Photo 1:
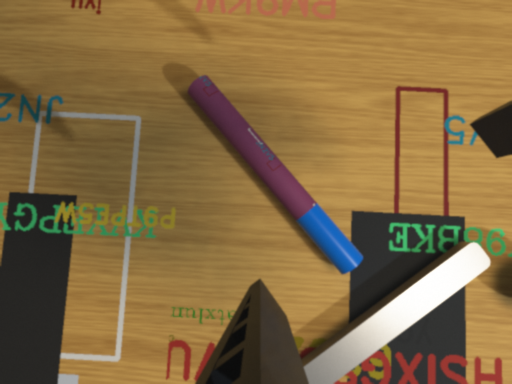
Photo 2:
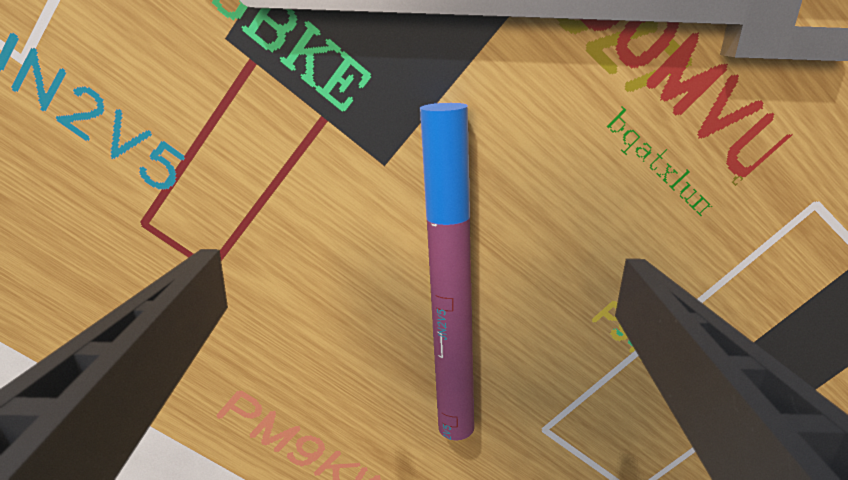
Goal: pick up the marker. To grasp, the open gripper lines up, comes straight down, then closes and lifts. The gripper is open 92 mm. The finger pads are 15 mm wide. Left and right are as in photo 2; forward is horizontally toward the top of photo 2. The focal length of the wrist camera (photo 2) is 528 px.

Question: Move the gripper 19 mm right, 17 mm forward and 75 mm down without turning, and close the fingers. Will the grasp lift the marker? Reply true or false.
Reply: true
